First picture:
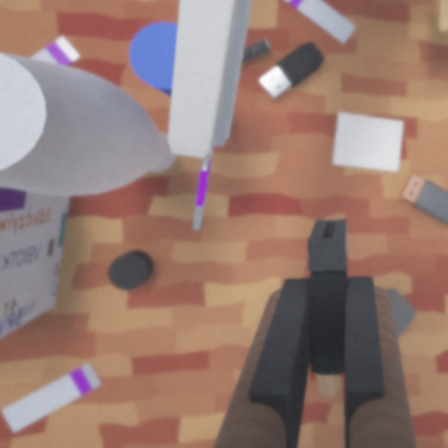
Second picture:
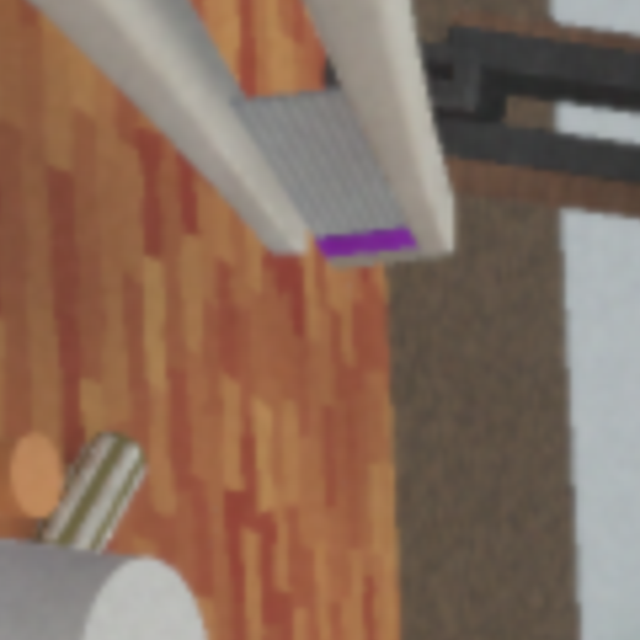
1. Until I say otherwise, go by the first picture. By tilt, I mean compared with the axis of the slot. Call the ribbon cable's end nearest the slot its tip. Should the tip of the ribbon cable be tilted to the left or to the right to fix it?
The tip should be tilted to the right.

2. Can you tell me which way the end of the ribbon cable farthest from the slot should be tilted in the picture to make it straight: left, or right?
Left

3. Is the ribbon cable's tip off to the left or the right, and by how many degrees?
The left, 10°

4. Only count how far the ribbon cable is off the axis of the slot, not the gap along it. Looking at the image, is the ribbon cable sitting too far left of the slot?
Yes

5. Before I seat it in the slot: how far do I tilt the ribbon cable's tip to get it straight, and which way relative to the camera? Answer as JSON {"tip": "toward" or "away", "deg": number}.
{"tip": "toward", "deg": 6}

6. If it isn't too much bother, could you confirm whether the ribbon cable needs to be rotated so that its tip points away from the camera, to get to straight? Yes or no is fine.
No
